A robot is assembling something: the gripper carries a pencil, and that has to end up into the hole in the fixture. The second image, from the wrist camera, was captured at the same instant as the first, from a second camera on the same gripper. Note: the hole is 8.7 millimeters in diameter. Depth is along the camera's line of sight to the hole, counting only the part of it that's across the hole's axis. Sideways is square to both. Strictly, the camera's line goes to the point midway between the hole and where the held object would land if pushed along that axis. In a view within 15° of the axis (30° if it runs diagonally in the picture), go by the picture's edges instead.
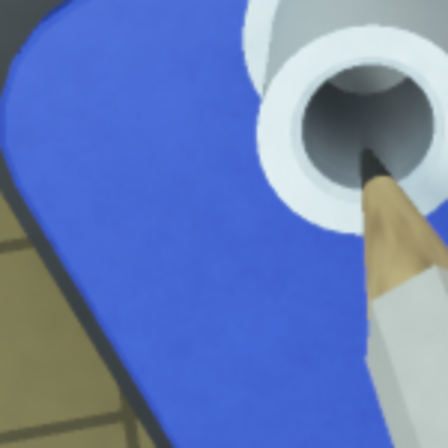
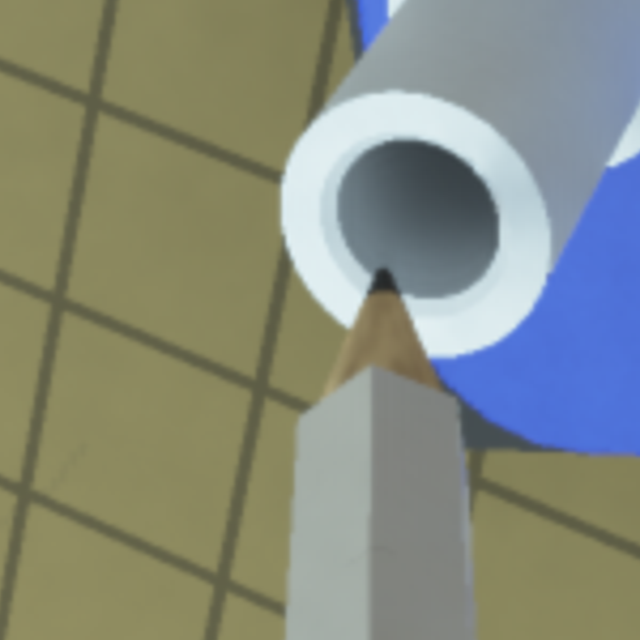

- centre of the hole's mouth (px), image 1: (368, 130)
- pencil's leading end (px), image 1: (366, 153)
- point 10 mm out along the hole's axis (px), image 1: (369, 178)
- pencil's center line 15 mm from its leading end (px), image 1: (416, 288)
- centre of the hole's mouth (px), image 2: (413, 225)
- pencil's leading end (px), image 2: (383, 275)
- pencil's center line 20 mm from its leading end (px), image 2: (383, 467)
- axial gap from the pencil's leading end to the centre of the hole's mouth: 5.0 mm
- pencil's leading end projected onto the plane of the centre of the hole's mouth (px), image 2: (412, 228)
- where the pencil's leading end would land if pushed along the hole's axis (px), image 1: (365, 130)

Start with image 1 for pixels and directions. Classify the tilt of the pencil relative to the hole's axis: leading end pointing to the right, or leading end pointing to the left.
left

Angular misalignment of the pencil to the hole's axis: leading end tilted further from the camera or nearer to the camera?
nearer

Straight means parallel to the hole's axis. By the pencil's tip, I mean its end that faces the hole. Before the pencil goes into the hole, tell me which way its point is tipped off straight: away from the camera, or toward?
Toward
